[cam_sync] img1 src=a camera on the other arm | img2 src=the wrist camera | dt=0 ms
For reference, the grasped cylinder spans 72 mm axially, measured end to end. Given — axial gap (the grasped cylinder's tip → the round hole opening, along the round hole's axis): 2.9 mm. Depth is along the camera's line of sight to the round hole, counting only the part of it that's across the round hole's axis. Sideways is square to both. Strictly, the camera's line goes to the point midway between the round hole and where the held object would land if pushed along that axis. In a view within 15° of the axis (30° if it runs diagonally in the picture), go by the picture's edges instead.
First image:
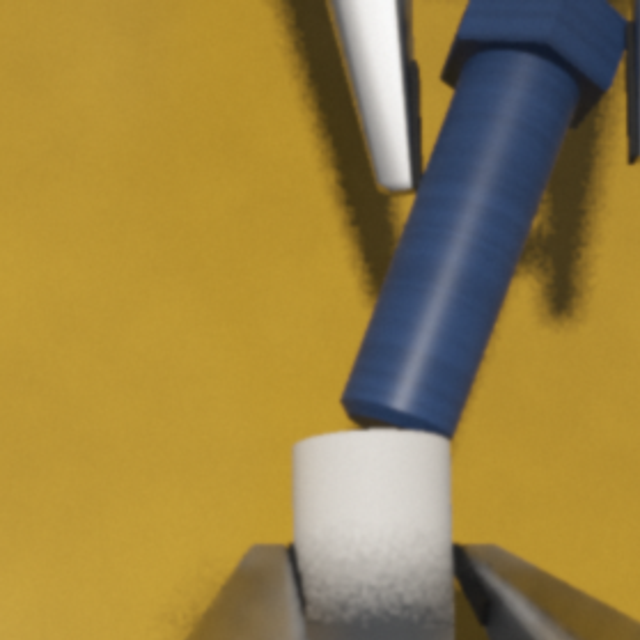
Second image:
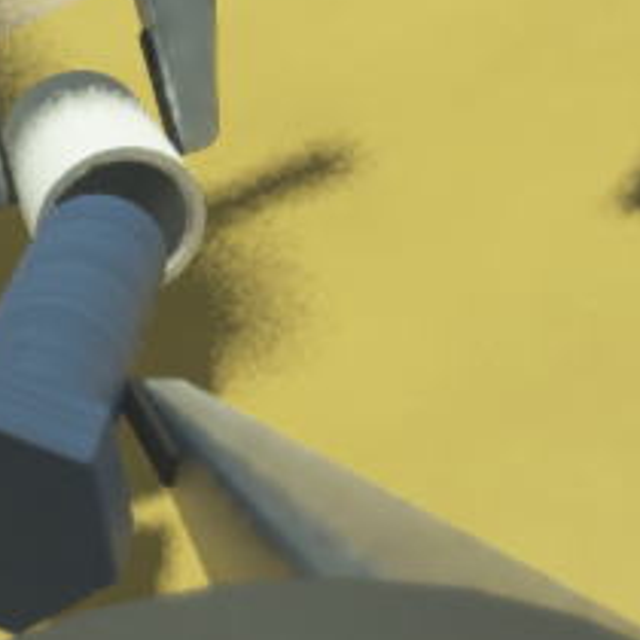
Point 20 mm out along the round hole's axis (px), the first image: (368, 327)
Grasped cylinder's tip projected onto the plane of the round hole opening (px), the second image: (97, 243)
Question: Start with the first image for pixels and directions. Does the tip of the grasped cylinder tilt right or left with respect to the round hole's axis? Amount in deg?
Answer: Left, 21.0 degrees
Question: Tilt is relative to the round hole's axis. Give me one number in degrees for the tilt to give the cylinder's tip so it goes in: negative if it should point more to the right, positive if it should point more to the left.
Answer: -21.0°
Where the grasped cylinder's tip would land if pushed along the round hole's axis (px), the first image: (391, 449)
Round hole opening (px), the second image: (120, 226)
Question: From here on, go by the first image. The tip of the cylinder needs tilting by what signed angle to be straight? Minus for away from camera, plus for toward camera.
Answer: +2.5°
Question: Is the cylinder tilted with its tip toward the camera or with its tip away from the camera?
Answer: It's tilted 2.5° with its tip away from the camera.
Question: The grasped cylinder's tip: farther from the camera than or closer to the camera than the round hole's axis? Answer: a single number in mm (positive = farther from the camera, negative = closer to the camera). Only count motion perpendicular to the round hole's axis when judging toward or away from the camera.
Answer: 2.2
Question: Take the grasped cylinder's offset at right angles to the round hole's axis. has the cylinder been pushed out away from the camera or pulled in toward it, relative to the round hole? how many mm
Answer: pushed out away from the camera, 2.2 mm
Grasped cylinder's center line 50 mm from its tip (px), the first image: (497, 145)
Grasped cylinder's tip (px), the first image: (391, 431)
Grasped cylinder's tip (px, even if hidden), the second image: (101, 251)
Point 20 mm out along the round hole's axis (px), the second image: (152, 285)
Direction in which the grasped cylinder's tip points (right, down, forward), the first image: [-0.35, 0.94, 0.01]
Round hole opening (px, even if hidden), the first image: (370, 447)
